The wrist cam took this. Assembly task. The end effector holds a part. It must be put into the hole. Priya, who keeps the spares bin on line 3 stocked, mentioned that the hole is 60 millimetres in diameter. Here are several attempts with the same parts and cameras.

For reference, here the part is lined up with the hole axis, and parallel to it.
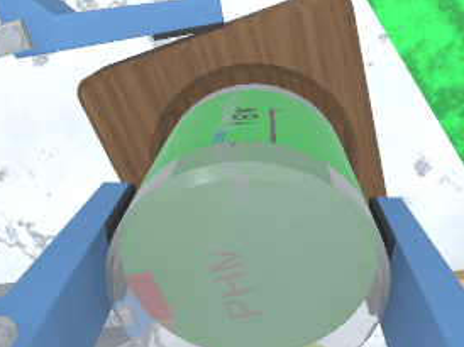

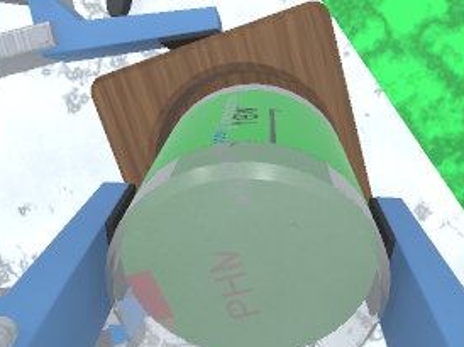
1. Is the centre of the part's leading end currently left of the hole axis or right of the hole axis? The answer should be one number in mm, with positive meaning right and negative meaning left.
+4.3
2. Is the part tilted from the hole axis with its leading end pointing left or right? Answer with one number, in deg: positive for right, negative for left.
-4
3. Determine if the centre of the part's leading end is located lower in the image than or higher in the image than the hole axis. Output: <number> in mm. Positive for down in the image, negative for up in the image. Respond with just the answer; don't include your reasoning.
+0.7
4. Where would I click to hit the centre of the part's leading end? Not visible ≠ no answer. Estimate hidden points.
[253, 174]
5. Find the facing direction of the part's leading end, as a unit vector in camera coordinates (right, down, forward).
[0.03, -0.53, 0.85]
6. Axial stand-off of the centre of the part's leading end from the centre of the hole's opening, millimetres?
Can't tell exactly when looking along the axis: about 0 to 13 mm. A look from the side would help.

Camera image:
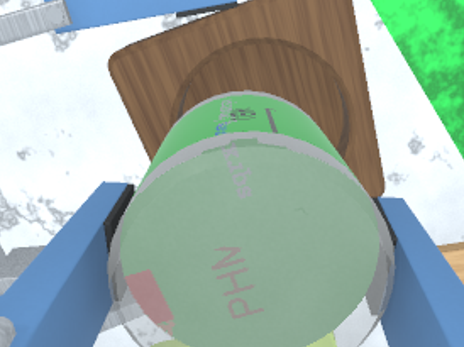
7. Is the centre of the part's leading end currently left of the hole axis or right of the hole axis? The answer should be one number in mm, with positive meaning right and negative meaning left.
-4.7
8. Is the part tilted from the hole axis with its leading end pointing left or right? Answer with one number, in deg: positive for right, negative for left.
-3
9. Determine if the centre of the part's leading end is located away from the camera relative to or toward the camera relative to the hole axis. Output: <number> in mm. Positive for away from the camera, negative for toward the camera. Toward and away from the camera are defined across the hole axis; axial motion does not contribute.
+6.0
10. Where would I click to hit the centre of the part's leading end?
[245, 181]
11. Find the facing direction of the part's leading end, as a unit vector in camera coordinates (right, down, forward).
[-0.03, -0.46, 0.89]
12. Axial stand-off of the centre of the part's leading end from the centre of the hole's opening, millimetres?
22.8 mm

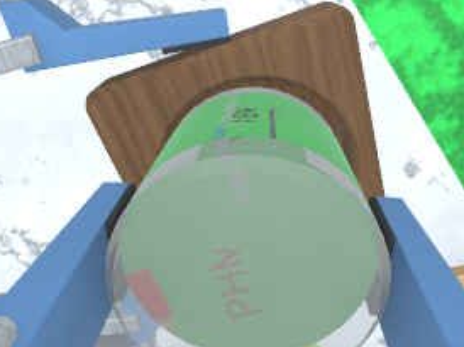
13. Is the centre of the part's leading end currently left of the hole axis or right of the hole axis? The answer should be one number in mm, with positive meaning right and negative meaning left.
-1.4
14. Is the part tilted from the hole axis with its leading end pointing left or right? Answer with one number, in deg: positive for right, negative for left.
+2
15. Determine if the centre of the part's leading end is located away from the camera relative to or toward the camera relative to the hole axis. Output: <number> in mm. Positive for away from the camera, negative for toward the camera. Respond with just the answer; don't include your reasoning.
-2.7
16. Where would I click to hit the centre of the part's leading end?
[253, 177]
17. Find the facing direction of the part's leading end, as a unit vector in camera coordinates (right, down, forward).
[0.03, -0.50, 0.87]
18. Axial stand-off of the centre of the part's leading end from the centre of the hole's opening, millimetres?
2.8 mm

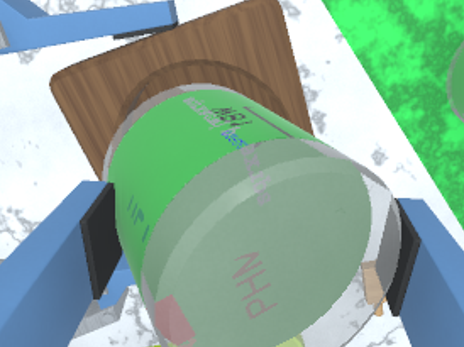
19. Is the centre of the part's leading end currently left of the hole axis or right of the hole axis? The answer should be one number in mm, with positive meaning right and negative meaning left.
-1.3
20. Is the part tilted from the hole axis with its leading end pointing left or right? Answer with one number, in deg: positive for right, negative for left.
-25
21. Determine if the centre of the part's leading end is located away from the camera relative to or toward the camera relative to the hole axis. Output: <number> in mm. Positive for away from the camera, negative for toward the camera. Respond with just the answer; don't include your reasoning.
-2.8
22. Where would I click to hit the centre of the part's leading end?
[195, 176]
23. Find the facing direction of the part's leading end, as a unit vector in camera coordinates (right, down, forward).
[-0.41, -0.49, 0.77]
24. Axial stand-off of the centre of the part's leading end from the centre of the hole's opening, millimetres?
23.6 mm

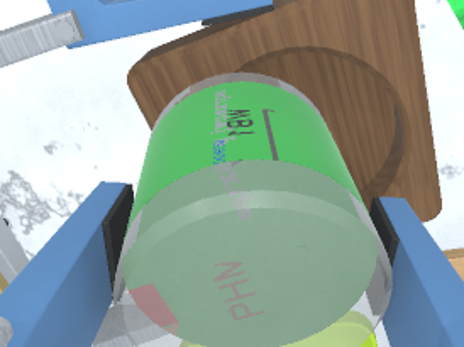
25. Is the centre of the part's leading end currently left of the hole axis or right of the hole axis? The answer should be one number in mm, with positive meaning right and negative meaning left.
-18.0
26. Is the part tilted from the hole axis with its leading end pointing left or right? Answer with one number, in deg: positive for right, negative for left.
-9
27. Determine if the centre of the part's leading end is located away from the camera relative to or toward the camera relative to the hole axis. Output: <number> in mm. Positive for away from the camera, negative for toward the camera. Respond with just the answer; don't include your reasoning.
+1.5
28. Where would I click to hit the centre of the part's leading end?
[240, 162]
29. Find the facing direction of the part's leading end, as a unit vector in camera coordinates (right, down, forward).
[-0.06, -0.63, 0.77]
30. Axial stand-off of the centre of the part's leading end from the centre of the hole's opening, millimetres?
4.2 mm

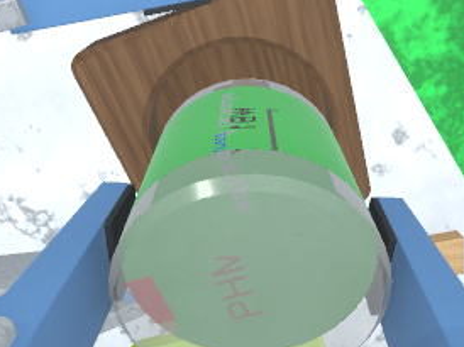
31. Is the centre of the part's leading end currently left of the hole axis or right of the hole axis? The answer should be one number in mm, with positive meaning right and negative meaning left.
+1.8
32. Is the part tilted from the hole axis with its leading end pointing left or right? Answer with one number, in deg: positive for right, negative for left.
0
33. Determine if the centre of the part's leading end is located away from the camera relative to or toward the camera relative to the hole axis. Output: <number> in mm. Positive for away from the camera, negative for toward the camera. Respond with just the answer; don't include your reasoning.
+2.5
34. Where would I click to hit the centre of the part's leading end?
[247, 169]
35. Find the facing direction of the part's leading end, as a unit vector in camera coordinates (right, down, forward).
[-0.01, -0.57, 0.82]
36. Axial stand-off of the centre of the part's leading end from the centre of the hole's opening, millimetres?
13.8 mm

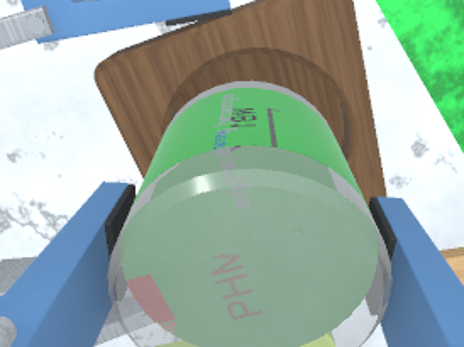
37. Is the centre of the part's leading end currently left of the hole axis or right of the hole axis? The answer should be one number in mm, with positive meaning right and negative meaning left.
-2.7
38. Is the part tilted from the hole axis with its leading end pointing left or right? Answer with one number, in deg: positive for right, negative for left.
-2
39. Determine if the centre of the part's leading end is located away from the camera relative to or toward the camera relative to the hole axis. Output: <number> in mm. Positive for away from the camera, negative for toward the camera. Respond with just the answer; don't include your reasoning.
+0.9
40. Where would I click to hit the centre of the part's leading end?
[248, 171]
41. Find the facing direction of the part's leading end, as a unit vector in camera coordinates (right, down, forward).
[0.00, -0.55, 0.83]
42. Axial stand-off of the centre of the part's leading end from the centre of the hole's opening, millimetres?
12.8 mm
